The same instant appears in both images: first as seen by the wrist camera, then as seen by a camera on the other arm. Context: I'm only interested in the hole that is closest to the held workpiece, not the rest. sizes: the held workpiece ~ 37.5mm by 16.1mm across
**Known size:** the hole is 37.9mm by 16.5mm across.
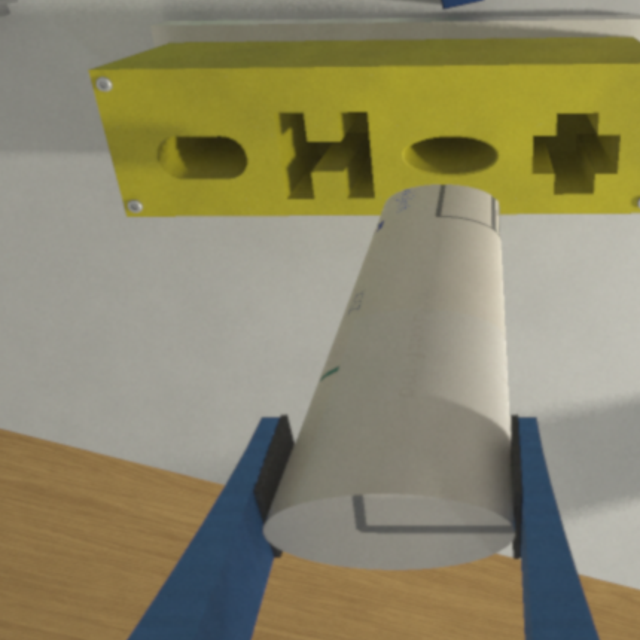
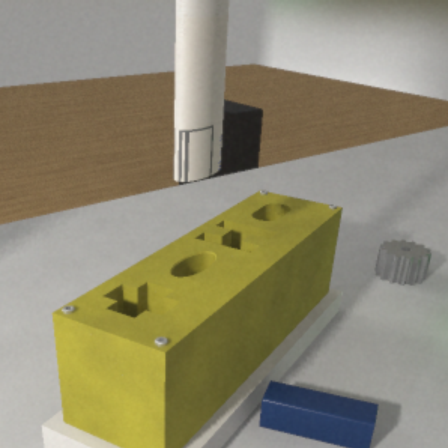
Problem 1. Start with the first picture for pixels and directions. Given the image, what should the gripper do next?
It's lined up and straight, so guide it straight in.
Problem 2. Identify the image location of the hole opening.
(450, 155)
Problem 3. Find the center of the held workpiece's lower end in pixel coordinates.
(441, 207)
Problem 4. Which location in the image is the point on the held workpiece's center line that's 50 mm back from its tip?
(428, 290)
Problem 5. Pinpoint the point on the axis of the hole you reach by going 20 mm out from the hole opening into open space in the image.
(447, 174)
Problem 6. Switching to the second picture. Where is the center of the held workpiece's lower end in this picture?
(197, 172)
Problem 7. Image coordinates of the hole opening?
(194, 263)
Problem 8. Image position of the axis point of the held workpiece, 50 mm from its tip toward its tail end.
(201, 63)
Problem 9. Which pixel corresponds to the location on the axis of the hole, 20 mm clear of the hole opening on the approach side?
(195, 228)
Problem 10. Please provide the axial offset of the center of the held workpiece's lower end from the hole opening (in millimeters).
50 mm
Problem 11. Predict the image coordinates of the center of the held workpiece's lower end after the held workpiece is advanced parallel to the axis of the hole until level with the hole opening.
(194, 263)
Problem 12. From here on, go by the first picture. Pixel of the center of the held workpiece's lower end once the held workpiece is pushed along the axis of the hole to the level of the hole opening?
(450, 155)
